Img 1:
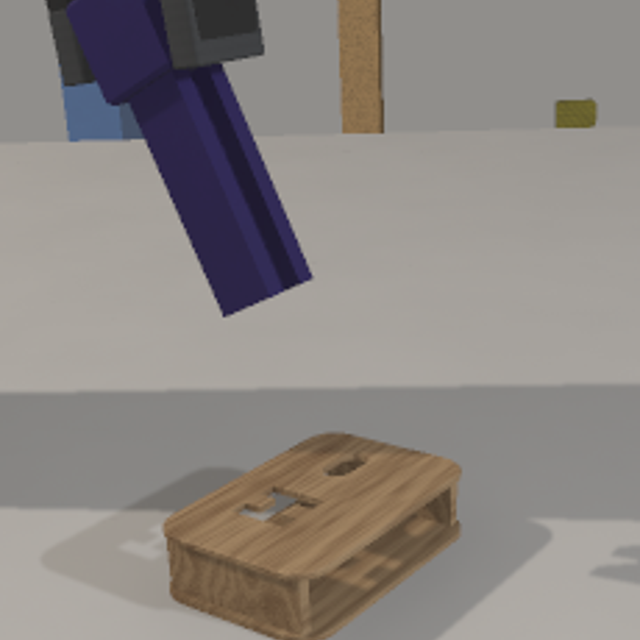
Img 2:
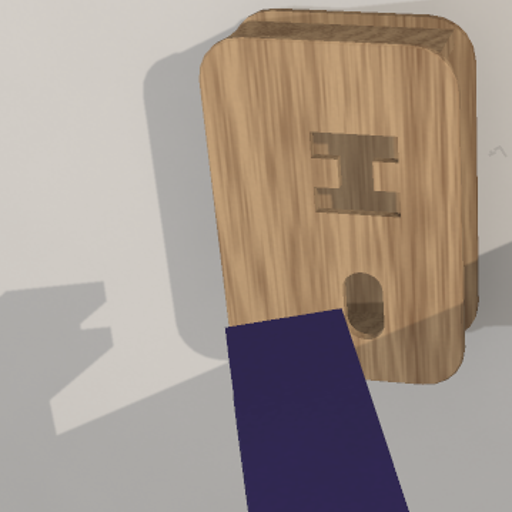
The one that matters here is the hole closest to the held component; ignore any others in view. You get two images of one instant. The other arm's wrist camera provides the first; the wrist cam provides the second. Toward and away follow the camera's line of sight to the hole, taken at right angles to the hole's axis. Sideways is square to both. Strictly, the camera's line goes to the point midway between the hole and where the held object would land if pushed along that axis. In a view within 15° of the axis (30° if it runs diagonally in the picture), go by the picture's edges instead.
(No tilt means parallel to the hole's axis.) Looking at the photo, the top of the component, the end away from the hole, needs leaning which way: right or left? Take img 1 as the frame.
right
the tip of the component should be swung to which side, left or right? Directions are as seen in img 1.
left
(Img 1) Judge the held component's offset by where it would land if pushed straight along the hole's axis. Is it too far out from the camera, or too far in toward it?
Too far out from the camera, 6.5 mm.
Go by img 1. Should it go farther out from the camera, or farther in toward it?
Farther in toward the camera, 6.5 mm.
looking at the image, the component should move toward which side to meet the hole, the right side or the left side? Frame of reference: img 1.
the left side
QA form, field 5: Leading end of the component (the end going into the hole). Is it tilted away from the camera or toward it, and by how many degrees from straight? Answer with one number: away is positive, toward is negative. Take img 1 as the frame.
-16°
